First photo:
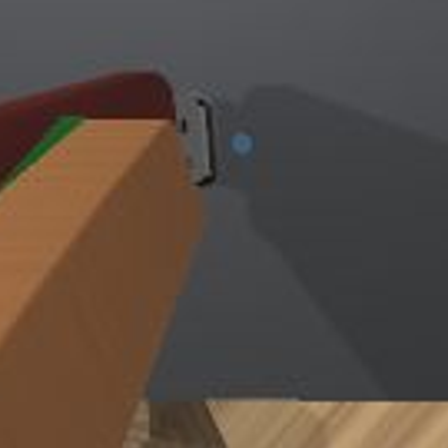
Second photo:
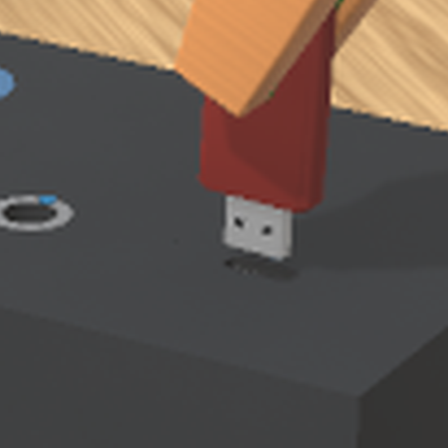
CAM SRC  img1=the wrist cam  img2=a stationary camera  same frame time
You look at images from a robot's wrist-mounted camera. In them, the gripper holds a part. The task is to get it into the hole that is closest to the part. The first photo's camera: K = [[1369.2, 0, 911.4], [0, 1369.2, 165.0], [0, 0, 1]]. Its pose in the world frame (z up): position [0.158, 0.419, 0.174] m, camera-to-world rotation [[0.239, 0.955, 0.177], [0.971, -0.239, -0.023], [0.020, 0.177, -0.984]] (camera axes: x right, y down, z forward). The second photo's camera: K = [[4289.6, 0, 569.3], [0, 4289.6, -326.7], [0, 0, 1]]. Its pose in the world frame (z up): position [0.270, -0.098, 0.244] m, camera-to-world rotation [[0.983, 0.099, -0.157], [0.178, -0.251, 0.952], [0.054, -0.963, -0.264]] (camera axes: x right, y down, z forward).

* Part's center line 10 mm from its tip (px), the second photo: (262,169)
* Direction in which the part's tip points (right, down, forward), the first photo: [-0.02, -0.21, 0.98]
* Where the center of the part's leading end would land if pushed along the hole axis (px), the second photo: (256,266)
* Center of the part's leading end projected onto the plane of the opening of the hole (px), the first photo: (201,135)
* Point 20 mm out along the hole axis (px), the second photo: (266,107)
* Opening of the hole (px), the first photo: (199,142)
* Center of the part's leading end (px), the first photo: (190,138)
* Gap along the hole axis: 2.2 mm
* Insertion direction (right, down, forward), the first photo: [-0.02, -0.18, 0.98]
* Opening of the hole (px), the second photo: (260,268)
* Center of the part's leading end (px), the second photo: (256,249)
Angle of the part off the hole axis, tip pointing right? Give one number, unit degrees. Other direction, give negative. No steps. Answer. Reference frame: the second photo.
-2
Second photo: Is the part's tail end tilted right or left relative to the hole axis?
Right
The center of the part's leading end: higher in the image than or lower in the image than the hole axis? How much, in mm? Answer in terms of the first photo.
0.6 mm higher
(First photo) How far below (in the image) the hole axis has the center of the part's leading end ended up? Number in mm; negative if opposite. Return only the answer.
-0.6
